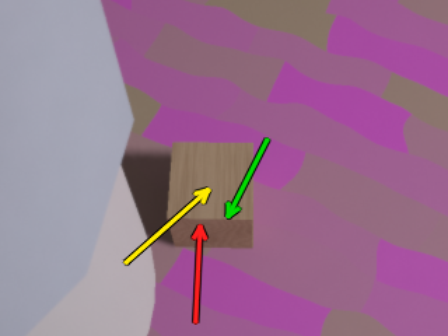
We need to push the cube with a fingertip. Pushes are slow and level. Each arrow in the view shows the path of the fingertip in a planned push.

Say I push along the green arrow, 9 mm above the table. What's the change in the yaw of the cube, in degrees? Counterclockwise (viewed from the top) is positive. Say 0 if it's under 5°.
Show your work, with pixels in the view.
The push goes from (267, 139) to (228, 216).
In the view, it goes mostly down.
The center of mass is at (213, 196). Projected to the push's height, it's at (214, 203).
The push's line passes right of the center of mass.
Pushing down, right of the center of mass, turns it clockwise.
Answer: -40
